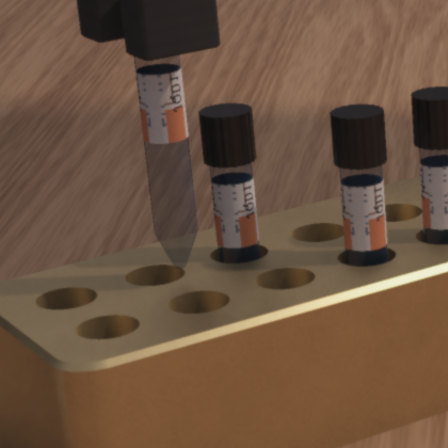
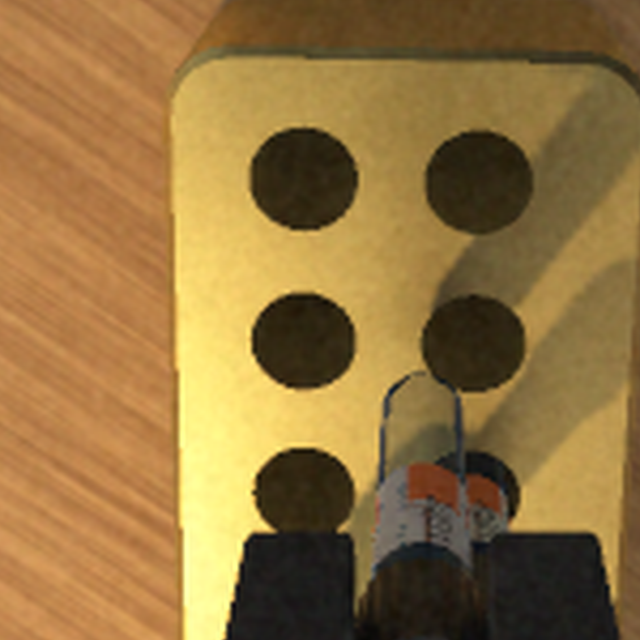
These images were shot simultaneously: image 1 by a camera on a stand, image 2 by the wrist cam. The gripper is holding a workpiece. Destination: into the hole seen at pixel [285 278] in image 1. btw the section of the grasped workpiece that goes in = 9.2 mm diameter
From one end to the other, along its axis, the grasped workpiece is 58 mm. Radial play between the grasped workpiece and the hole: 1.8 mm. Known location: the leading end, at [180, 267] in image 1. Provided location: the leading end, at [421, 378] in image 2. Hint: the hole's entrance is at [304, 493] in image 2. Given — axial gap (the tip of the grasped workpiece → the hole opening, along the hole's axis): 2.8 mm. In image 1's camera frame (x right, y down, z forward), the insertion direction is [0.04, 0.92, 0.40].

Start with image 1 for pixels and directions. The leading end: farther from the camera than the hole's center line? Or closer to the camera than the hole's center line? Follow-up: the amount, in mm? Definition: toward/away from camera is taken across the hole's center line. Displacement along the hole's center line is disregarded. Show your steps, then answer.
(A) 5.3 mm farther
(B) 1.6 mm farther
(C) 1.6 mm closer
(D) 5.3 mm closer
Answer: Image 1: leading end at [180, 267], hole at [285, 278]
Image 2: leading end at [421, 378], hole at [304, 493]
Let g be the gap along the axis, d the offset away from image 1's camera, and s the offset to the right in image 1
s ≈ -21.7 mm
In image 1 it looks 4.2 mm out along the axis: 0.94 g + 0.35 d + 0.01 s = 4.2
In image 2 it looks 11.8 mm across the axis (right is positive): 0.95 d - 0.31 s = 11.8
Solving: g = 2.7 mm, d = 5.3 mm
Final answer: A
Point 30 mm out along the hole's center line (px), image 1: [273, 142]
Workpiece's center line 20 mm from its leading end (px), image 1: [170, 177]
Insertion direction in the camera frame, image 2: [0.00, -0.27, 0.96]
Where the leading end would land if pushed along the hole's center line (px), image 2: [421, 368]
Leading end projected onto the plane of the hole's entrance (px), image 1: [181, 279]
